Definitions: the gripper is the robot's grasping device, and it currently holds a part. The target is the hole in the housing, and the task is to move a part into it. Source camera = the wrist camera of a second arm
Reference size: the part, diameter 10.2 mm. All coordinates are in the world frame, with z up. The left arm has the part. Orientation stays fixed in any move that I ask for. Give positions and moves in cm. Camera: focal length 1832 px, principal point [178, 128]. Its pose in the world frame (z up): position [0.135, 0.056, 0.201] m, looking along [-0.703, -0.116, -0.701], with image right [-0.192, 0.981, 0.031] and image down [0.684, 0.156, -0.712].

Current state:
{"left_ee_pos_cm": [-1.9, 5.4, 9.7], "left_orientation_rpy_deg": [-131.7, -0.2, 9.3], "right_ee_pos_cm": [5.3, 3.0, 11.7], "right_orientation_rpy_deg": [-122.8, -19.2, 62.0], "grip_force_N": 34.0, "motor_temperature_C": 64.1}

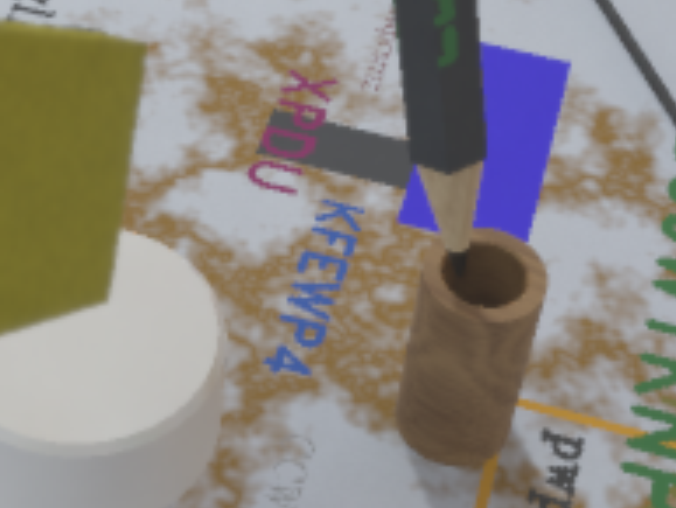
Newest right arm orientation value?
[-122.8, -19.2, 62.0]
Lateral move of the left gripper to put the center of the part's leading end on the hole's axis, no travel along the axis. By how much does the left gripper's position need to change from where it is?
[-0.1, 0.3, 0.0]
